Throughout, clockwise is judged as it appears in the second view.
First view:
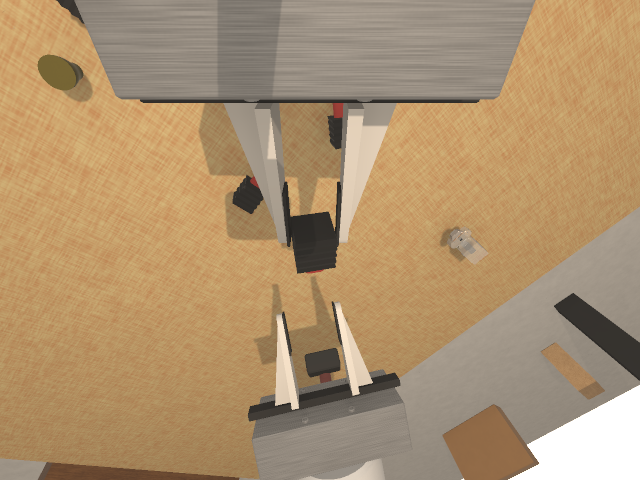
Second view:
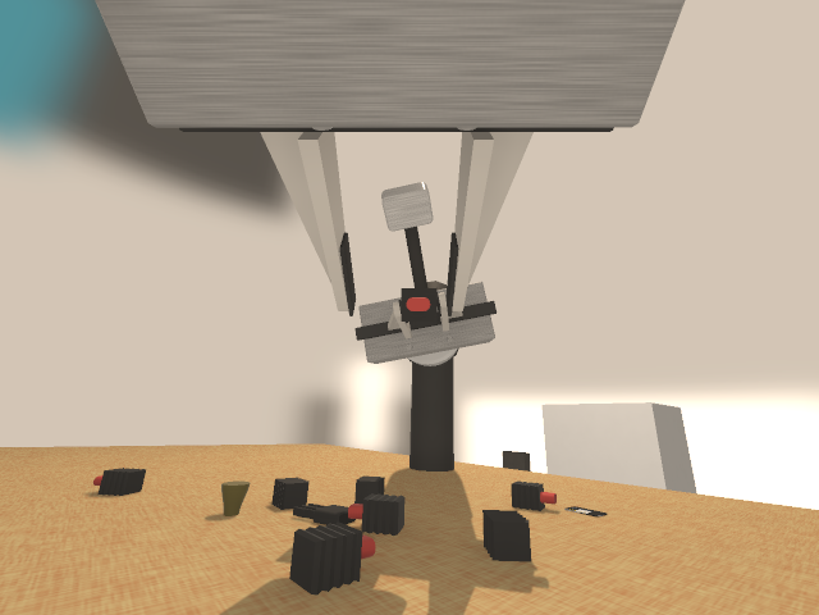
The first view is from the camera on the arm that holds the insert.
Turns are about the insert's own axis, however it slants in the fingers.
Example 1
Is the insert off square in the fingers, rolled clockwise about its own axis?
Yes
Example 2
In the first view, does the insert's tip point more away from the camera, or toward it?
Away
